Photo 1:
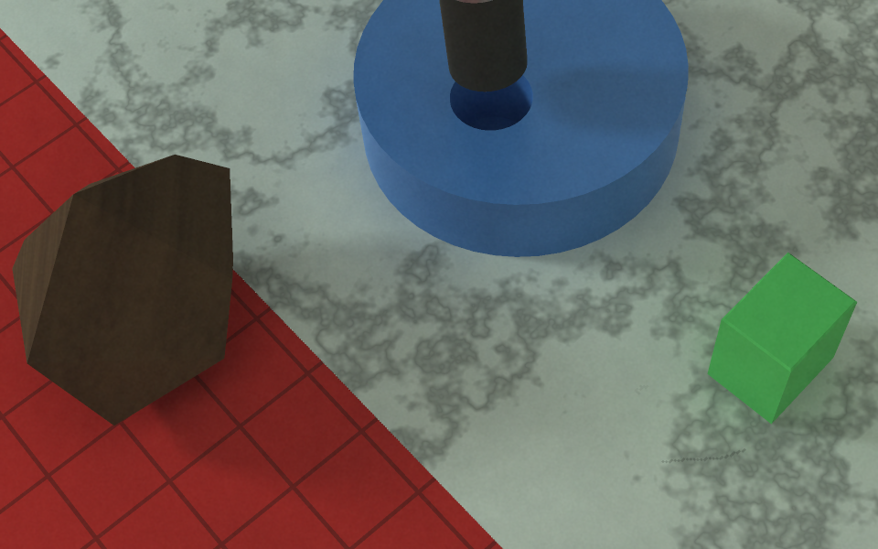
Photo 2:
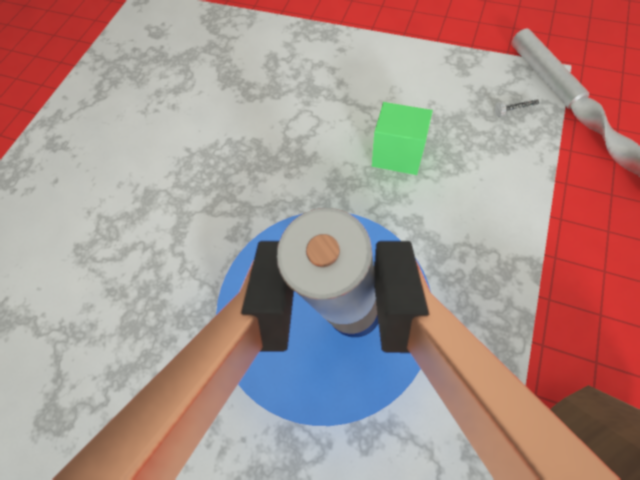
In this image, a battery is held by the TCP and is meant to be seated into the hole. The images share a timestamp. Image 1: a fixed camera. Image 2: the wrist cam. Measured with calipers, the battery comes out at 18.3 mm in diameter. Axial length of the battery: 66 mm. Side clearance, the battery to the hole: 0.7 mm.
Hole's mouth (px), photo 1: (491, 96)
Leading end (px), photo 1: (488, 64)
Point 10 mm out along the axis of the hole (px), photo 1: (490, 69)
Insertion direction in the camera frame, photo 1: [0.06, 0.51, 0.86]
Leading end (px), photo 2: (351, 306)
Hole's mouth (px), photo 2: (354, 310)
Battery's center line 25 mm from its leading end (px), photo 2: (343, 292)
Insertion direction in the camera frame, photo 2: [0.07, 0.41, 0.91]
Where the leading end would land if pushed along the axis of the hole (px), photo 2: (351, 313)
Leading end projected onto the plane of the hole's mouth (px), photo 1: (489, 91)
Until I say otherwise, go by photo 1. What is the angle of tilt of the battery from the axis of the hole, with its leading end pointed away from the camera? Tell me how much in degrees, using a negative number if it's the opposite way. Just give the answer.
-7
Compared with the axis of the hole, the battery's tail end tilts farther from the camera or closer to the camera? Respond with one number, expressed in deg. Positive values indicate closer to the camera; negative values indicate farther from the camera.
-7
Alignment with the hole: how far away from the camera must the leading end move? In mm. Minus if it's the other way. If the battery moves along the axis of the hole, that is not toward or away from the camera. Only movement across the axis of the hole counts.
-2
